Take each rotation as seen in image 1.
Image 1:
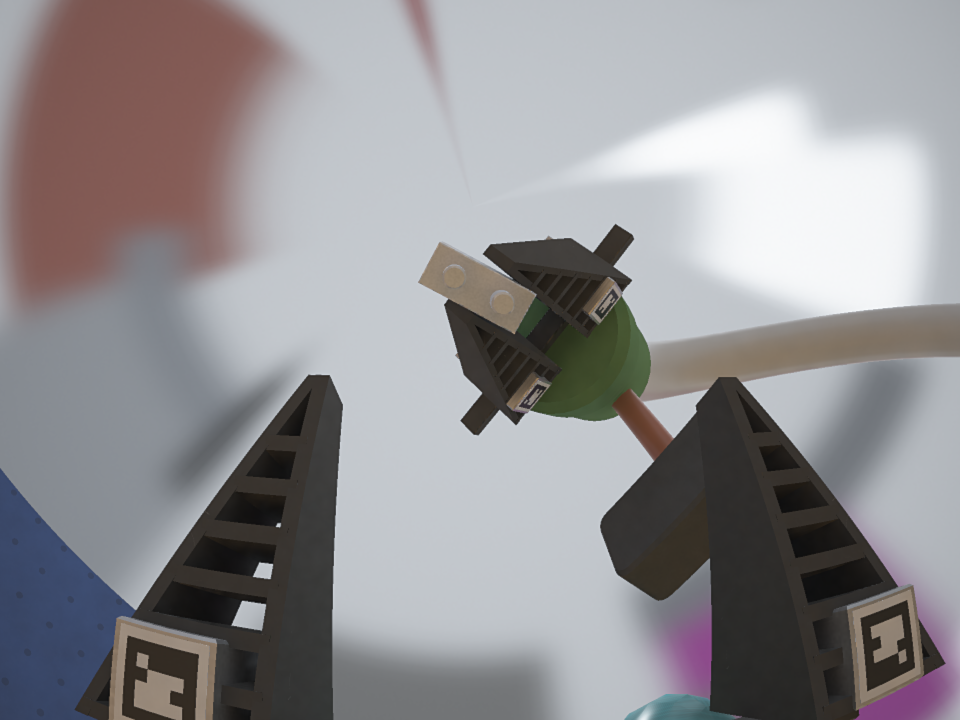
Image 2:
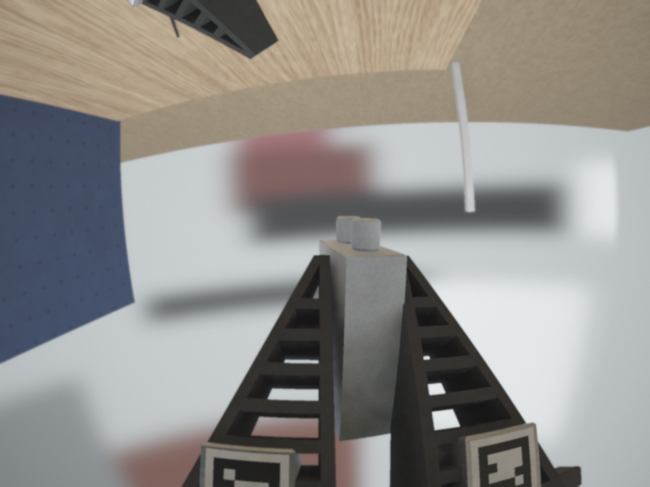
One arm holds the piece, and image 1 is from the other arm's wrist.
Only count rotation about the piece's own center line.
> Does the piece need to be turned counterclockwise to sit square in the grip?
No

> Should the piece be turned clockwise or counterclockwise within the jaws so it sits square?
Clockwise
